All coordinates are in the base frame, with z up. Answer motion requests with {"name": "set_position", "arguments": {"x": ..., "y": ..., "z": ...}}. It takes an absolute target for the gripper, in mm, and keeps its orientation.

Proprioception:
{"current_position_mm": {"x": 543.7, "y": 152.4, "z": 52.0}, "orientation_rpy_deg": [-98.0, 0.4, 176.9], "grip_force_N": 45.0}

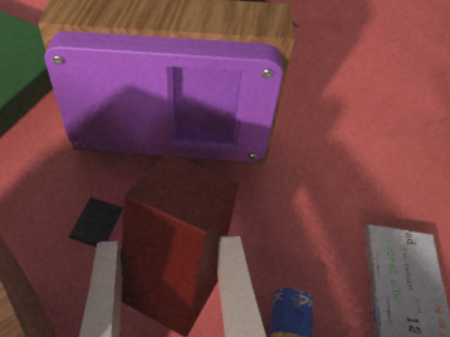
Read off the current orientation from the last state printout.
[-98.0, 0.4, 176.9]
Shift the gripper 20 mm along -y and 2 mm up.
{"name": "set_position", "arguments": {"x": 543.7, "y": 132.4, "z": 54.0}}
